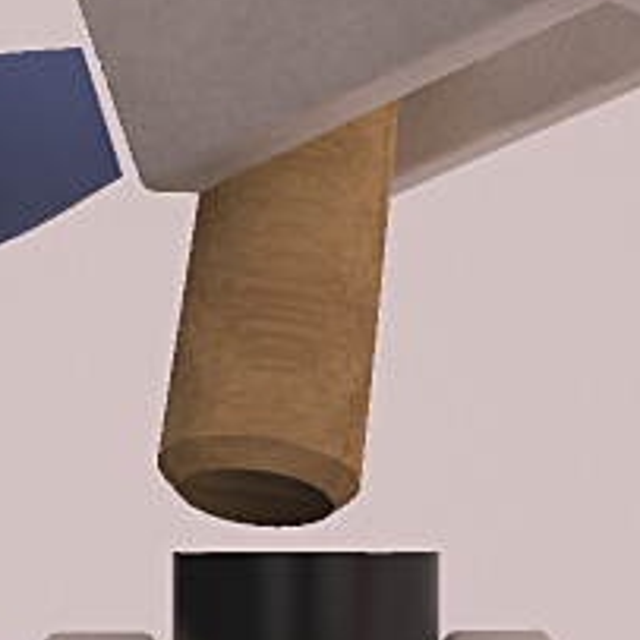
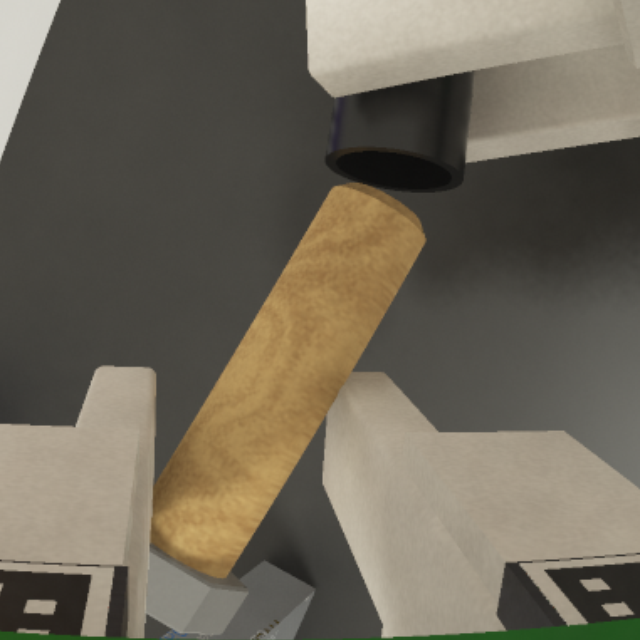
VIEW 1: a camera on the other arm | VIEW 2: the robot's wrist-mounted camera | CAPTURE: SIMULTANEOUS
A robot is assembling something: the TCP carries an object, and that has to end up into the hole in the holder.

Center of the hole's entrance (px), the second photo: [393, 171]
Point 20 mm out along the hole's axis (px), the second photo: [375, 297]
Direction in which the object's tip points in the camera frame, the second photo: [0.52, -0.85, 0.06]
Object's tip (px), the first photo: [255, 498]
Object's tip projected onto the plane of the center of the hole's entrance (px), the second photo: [388, 178]

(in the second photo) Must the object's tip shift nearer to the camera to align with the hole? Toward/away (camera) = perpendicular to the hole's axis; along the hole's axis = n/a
Yes

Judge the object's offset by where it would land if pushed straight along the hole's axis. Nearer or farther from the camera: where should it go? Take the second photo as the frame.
nearer
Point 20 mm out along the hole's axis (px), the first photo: [304, 306]
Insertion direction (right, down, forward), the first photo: [0.00, 1.00, -0.03]
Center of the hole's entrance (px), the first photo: [306, 552]

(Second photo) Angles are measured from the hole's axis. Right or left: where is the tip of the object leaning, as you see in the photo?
right

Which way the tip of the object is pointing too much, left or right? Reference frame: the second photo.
It points too much to the right.
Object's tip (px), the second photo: [384, 205]
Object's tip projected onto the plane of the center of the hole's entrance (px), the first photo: [255, 551]
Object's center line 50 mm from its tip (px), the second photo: [221, 480]
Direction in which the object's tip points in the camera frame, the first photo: [-0.14, 0.93, -0.35]
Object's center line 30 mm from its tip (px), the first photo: [295, 188]

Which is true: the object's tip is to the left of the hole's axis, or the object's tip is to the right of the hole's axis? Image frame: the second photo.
Left

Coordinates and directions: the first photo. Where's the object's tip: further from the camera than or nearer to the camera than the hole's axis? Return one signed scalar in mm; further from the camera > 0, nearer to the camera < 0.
2

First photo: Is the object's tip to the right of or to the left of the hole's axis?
Left

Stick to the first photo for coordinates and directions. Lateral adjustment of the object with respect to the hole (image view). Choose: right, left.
Right
